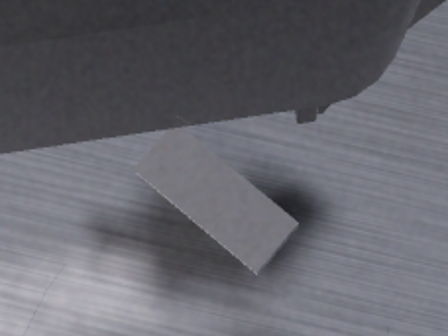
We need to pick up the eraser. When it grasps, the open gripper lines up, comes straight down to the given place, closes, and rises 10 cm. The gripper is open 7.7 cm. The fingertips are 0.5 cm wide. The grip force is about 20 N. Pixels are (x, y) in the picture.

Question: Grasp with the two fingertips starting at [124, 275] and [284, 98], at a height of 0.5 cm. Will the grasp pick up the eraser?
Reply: Yes
